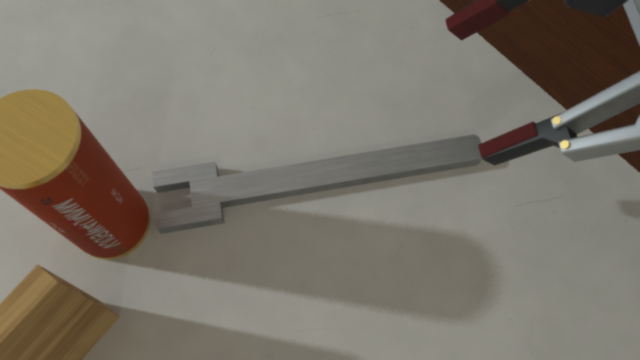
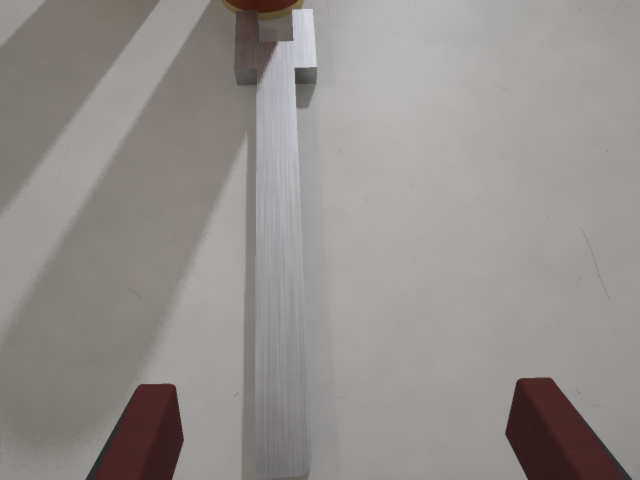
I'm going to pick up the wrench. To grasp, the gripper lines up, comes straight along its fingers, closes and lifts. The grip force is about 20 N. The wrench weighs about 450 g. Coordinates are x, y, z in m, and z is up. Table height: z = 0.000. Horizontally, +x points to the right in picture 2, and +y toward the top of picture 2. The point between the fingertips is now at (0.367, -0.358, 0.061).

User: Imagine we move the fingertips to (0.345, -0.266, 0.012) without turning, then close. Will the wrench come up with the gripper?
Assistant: Yes

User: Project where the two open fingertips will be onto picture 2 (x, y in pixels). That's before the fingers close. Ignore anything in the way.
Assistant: (185, 199) and (378, 198)

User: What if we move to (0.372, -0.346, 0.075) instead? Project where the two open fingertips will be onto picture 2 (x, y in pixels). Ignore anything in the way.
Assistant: (193, 354) and (546, 349)

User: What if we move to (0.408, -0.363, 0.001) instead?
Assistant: (332, 444) and (559, 440)
